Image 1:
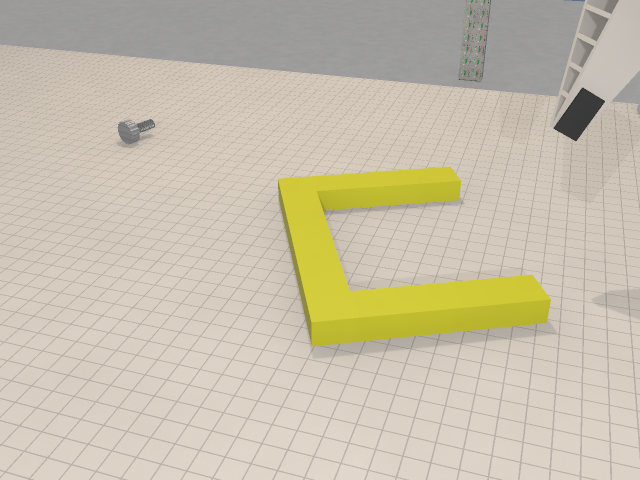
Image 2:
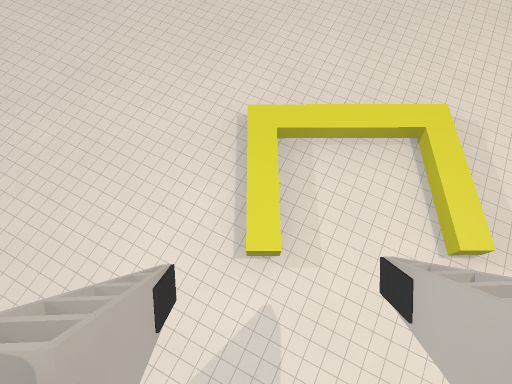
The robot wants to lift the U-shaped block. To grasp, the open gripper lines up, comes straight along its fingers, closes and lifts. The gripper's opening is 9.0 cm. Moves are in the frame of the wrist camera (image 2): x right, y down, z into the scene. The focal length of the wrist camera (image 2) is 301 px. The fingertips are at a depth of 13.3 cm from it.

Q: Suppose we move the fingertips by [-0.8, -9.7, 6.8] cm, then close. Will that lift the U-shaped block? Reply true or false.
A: false

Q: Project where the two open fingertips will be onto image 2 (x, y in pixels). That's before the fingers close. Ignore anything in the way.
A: [191, 106] and [326, 102]

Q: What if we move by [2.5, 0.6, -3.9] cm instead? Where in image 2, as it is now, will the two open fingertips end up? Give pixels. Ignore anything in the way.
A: [223, 338] and [510, 327]

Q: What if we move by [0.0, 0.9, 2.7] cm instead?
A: [189, 284] and [358, 278]
